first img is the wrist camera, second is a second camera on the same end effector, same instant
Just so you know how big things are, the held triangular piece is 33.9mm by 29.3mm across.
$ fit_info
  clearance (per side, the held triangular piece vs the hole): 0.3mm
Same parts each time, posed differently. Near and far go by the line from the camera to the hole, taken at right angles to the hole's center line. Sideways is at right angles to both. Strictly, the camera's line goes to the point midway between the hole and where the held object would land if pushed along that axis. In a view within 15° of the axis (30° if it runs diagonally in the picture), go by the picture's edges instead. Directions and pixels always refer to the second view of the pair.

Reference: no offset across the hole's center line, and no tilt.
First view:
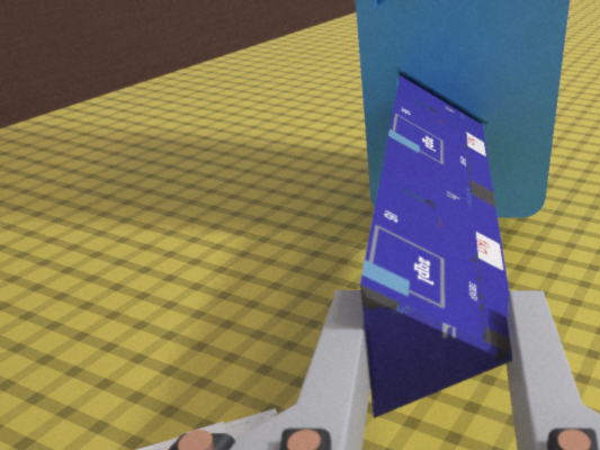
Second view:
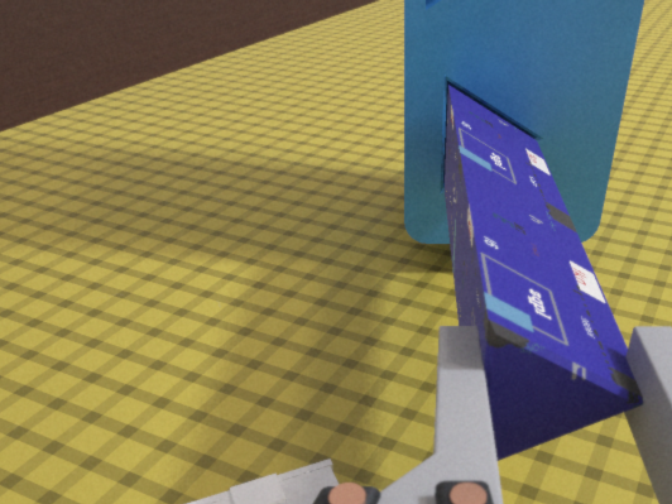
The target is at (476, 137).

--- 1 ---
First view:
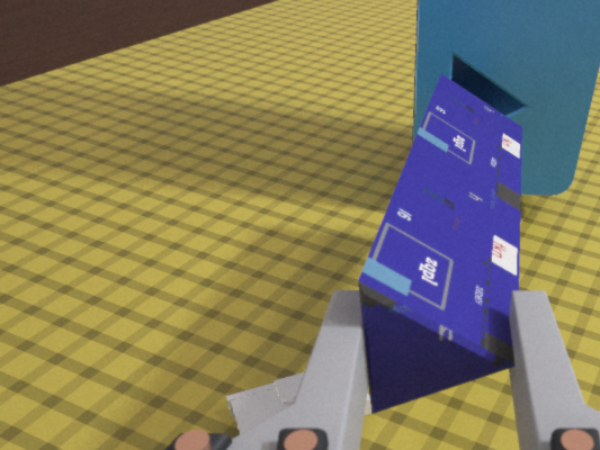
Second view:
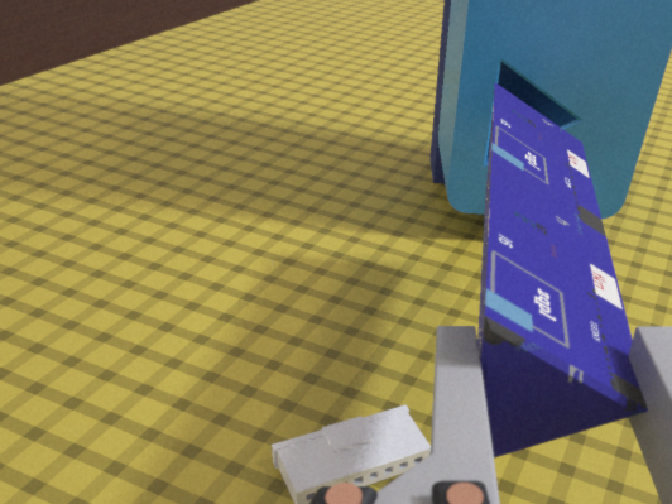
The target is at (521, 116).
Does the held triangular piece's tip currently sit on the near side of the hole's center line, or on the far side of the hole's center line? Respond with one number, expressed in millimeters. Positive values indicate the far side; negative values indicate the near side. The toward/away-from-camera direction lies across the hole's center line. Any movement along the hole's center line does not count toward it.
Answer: -3.9
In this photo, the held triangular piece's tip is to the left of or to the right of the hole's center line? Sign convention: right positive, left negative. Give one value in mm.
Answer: -3.1
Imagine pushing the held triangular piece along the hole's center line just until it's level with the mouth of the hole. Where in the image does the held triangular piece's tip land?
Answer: (509, 111)

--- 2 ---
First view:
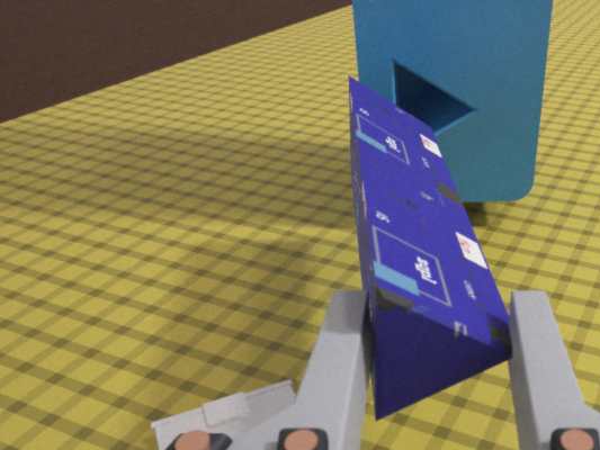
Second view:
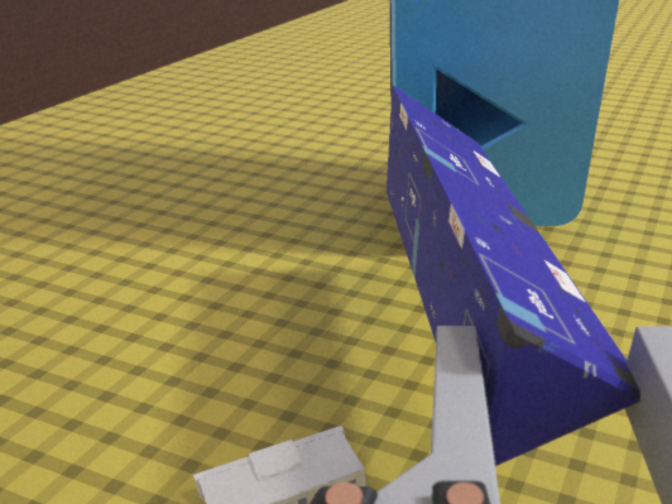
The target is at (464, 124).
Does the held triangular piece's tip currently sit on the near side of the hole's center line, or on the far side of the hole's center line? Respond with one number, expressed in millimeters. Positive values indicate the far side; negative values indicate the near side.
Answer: -4.9
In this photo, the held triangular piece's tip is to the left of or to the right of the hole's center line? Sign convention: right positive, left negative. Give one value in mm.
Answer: -15.9
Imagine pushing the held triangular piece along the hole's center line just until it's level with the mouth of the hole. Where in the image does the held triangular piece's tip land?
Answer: (415, 124)

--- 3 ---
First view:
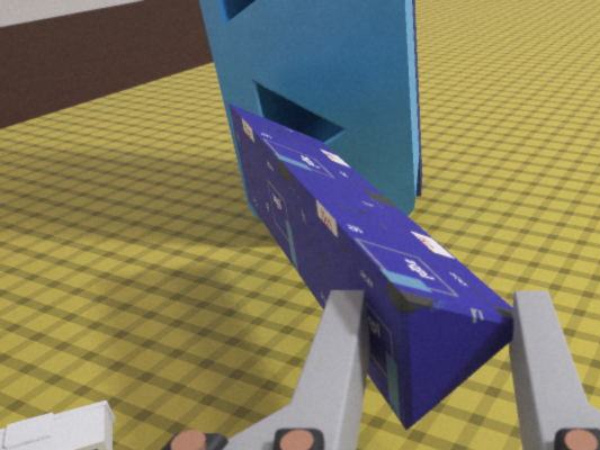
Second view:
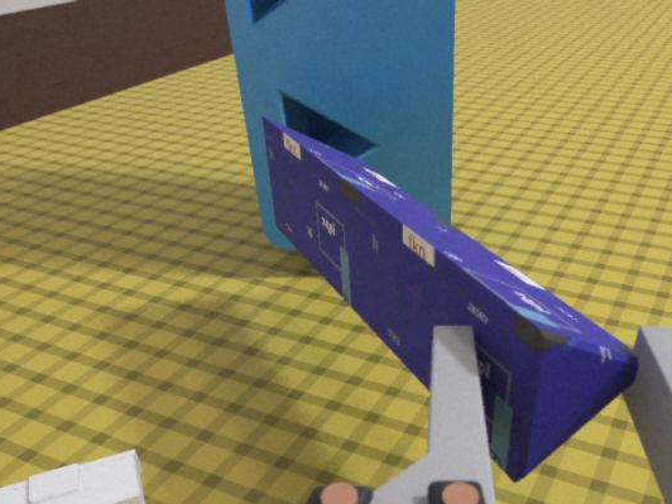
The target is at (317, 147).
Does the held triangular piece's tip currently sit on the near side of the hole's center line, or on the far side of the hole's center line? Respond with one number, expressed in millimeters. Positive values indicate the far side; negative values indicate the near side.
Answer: -0.7
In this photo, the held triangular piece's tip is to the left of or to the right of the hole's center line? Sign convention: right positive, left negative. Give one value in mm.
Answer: -3.7
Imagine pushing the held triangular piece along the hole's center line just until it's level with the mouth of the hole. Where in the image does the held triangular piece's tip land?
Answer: (308, 141)

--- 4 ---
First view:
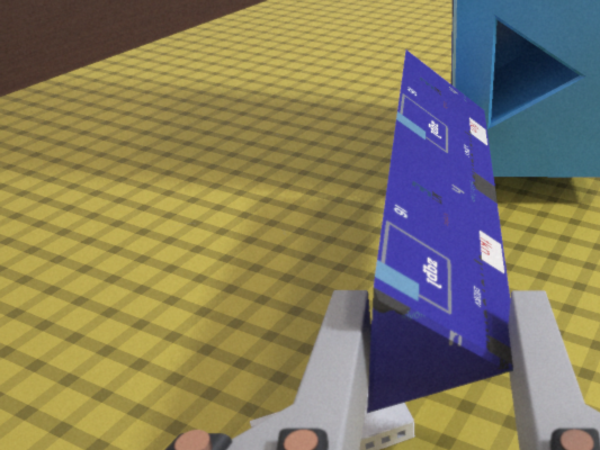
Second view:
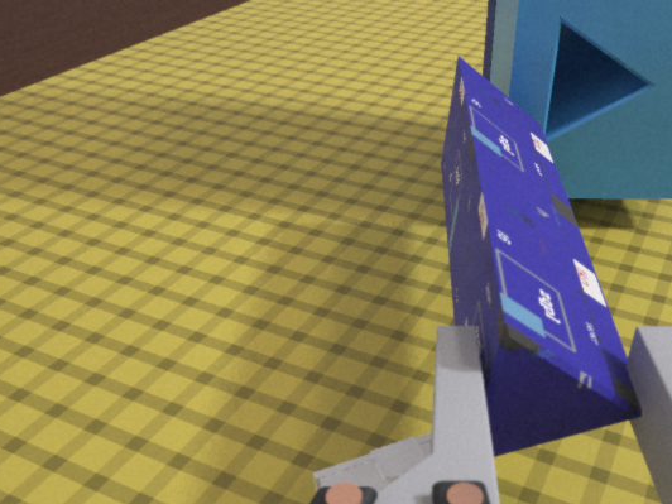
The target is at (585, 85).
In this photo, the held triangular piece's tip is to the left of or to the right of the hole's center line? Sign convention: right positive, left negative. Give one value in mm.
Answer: -32.8
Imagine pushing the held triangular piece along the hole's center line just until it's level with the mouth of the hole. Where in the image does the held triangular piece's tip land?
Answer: (478, 113)
